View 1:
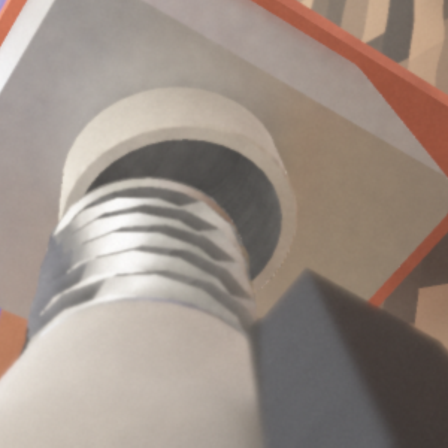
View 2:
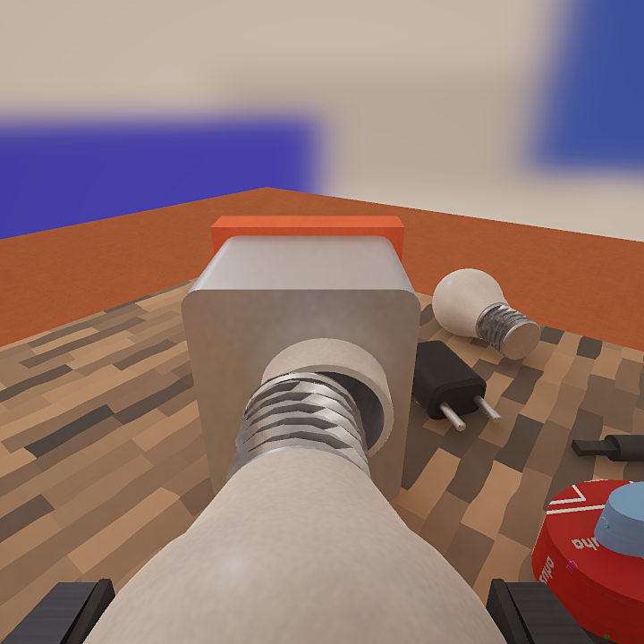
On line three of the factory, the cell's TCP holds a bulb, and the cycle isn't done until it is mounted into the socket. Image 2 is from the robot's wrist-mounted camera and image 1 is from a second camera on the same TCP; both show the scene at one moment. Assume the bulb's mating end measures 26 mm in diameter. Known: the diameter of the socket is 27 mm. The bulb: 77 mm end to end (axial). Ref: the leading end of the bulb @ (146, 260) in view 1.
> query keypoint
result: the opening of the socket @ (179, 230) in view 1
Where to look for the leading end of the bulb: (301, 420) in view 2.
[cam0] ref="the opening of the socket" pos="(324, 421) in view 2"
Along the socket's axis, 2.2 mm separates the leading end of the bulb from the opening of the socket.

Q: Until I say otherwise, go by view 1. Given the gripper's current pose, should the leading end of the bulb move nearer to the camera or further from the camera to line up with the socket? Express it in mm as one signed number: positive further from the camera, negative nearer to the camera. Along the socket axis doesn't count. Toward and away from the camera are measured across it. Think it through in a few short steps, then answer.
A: View 1: leading end at (146, 260), socket at (179, 230)
View 2: leading end at (301, 420), socket at (324, 421)
Let g be the gap along the axis, d the offset away from view 1's camera, and s the offset to the right in view 1
s ≈ -4.6 mm
In view 1 it looks 3.2 mm out along the axis: 0.6 g + 0.8 d + 0.03 s = 3.2
In view 2 it looks -4.9 mm across the axis (right is positive): -0.79 d + 0.62 s = -4.9
Solving: g = 2.1 mm, d = 2.6 mm
Answer: -2.6
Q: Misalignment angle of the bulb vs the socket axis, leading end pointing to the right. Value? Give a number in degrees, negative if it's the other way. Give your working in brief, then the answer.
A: Leading end at (146, 260)
20 mm back along its center line: (143, 371)
If it were straight, that would be at (156, 384)
The difference has a component of 11.0 px to the left
At about 9.73 px/mm, that's 11.0 / 9.73 = 1.1 mm
Its rear end leans asin(1.1 / 20) = 3° that way, so its leading end points to the right
Answer: 3
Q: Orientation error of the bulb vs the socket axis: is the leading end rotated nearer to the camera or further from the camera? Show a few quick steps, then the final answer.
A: Leading end at (146, 260)
20 mm back along its center line: (143, 371)
If it were straight, that would be at (156, 384)
The difference has a component of 13.8 px nearer to the camera
At about 7.11 px/mm, that's 13.8 / 7.11 = 1.9 mm
Its rear end leans asin(1.9 / 20) = 5° that way, so its leading end points further from the camera
Answer: Further
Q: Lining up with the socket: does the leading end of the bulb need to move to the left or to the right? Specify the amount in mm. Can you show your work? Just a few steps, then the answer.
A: Leading end at (146, 260), socket at (179, 230)
Gap along the axis ≈ 2.2 mm
Pushed straight in, it lands at (146, 249)
Its miss has a component of 35.5 px to the left
Scale that way ≈ 7.65 px/mm
Offset = 35.5 / 7.65 = 4.6 mm
Answer: Right, 4.6 mm
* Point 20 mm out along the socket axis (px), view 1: (197, 344)
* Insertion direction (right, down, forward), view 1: [-0.07, -0.42, 0.90]
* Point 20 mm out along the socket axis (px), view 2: (323, 494)
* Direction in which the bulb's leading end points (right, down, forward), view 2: [-0.04, -0.37, 0.93]
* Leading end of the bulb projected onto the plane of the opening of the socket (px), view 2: (302, 414)
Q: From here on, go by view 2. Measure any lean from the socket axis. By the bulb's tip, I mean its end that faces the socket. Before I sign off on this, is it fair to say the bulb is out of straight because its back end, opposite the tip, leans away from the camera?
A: No
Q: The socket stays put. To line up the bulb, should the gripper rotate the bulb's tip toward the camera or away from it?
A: Rotate the tip 6° toward the camera.
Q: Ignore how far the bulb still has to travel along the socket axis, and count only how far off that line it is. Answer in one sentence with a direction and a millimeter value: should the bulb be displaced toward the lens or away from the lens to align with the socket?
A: It should be displaced 1.9 mm away from the lens.
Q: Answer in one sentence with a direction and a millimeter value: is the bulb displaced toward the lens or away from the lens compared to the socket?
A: It is displaced 1.9 mm toward the lens.
